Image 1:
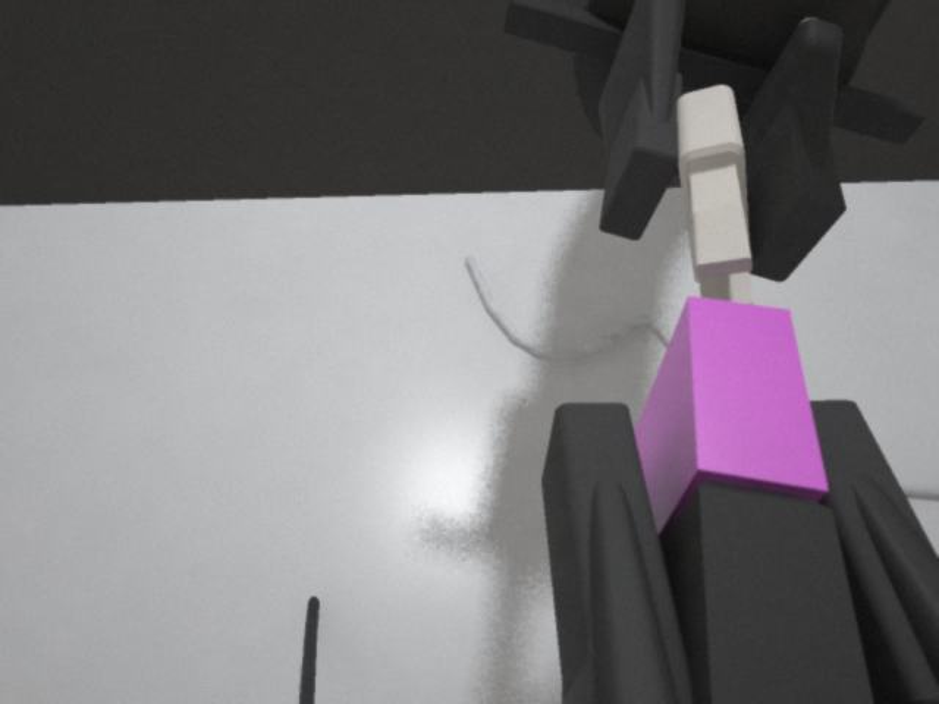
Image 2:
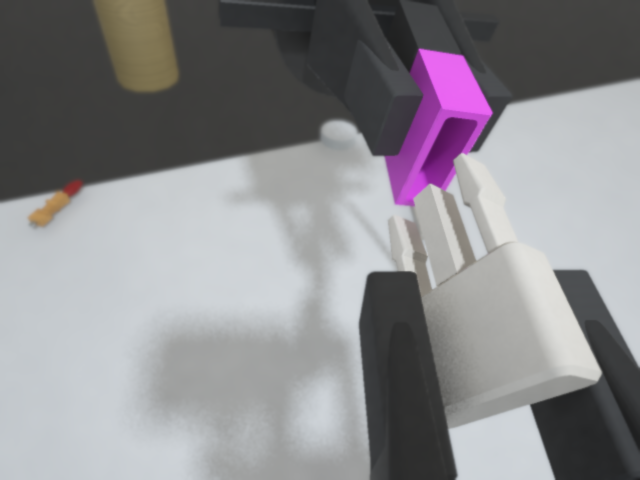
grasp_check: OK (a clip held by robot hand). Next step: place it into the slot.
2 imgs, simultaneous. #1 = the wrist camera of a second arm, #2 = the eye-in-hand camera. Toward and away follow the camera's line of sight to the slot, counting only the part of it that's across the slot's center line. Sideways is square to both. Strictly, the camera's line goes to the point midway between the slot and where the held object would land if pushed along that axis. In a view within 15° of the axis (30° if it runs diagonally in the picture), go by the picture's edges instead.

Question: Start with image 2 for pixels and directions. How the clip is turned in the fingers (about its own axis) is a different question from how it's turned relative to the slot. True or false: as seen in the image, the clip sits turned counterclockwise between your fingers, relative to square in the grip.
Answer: False
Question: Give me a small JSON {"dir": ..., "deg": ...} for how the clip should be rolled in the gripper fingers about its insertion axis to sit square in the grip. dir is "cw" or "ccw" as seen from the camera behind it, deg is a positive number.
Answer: {"dir": "ccw", "deg": 31}
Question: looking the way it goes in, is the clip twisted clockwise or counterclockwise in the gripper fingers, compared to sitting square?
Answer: clockwise
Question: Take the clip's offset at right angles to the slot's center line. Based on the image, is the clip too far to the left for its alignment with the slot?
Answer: Yes
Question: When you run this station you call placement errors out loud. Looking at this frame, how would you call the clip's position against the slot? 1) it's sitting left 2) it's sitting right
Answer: 1
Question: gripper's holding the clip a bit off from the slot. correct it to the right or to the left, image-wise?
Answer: to the right
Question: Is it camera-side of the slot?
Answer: Yes.
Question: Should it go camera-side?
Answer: No.
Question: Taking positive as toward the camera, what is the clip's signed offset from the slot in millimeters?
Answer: +3 mm
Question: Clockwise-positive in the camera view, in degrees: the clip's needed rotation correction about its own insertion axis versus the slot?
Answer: -21°
